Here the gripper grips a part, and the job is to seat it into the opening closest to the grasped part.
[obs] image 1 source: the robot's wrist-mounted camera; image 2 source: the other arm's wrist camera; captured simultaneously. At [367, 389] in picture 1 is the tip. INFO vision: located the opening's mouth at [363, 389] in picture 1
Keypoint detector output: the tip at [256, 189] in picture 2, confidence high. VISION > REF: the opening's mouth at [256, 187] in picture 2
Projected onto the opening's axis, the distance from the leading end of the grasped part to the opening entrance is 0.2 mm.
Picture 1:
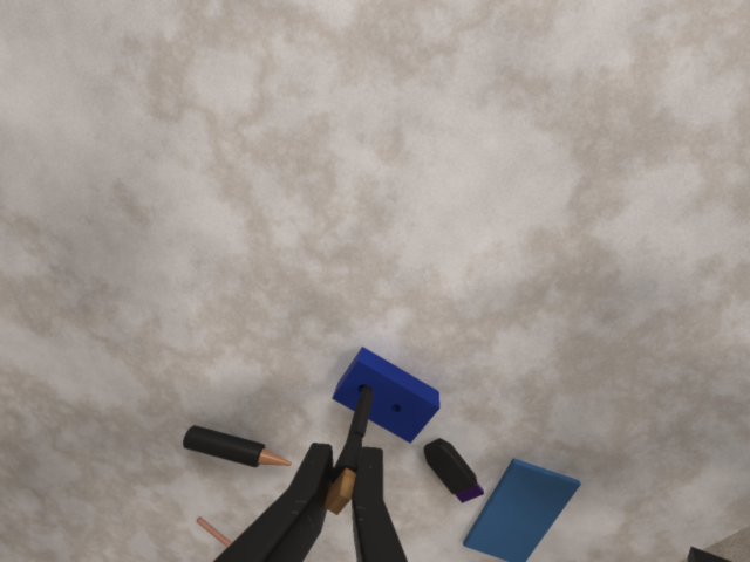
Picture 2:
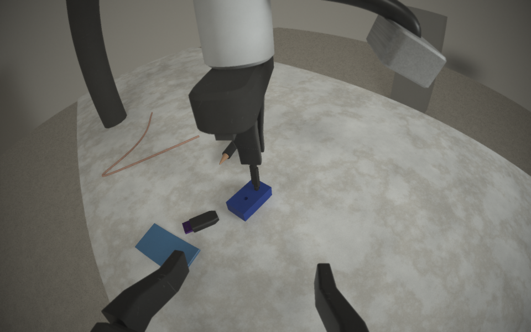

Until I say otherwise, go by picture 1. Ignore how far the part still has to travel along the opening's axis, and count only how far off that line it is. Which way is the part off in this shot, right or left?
It's off to the right.
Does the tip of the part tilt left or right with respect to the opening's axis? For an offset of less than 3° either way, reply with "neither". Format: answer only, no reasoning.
neither
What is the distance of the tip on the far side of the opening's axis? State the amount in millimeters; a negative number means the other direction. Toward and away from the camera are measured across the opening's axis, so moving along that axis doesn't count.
-0.5
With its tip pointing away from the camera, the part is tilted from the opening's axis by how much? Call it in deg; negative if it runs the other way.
+1
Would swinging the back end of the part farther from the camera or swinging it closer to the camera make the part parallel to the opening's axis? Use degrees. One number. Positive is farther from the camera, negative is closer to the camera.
+1
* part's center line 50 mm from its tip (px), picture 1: [346, 472]
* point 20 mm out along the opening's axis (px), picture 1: [356, 417]
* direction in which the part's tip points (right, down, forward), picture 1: [0.12, -0.32, 0.94]
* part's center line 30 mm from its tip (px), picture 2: [254, 169]
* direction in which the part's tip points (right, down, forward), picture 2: [0.06, 0.73, 0.68]
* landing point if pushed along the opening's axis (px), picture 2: [256, 189]
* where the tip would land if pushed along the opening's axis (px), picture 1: [367, 389]
